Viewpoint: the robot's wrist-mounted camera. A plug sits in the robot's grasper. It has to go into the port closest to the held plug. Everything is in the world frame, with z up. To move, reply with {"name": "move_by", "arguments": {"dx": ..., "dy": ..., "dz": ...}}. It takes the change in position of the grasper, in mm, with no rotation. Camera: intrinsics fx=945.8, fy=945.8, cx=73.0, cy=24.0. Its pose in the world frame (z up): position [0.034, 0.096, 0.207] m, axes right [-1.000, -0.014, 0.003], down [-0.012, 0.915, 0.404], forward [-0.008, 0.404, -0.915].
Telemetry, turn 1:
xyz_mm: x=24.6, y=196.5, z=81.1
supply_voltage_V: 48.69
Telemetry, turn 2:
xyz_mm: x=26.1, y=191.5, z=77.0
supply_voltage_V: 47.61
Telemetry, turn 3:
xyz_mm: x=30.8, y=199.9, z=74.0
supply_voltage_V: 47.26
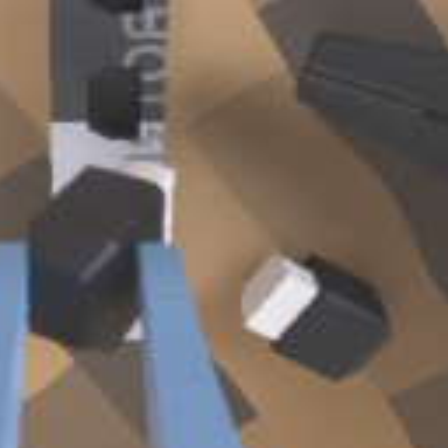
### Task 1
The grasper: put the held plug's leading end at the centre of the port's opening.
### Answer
{"name": "move_by", "arguments": {"dx": 4.5, "dy": -4.1, "dz": -33.1}}
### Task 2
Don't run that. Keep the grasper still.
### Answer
{"name": "move_by", "arguments": {"dx": 0.0, "dy": 0.0, "dz": 0.0}}
